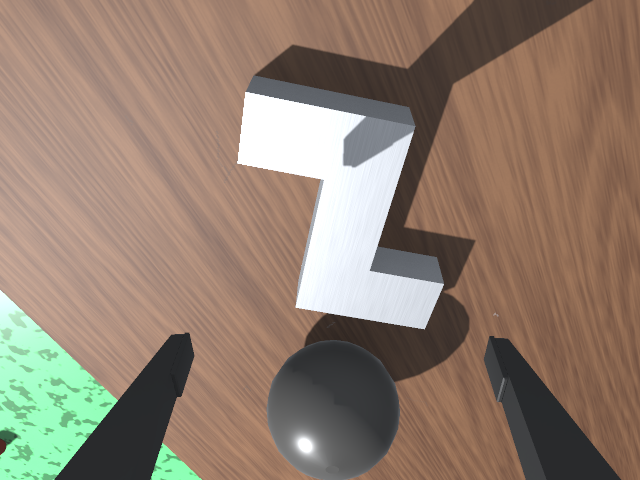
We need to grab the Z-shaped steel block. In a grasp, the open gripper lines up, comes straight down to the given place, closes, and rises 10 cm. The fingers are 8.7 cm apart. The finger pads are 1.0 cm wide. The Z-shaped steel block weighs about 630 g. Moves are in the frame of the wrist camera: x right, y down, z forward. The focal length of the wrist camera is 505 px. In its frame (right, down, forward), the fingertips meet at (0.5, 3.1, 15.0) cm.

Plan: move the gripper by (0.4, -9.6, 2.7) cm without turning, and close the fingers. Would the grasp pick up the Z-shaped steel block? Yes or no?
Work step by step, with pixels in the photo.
Open fingertips: (222, 56) and (471, 54)
Their height above the table: 0.5 cm
Way in: clear.
Between the pads: nothing. They close 0.3 cm to the side of it.
Answer: No
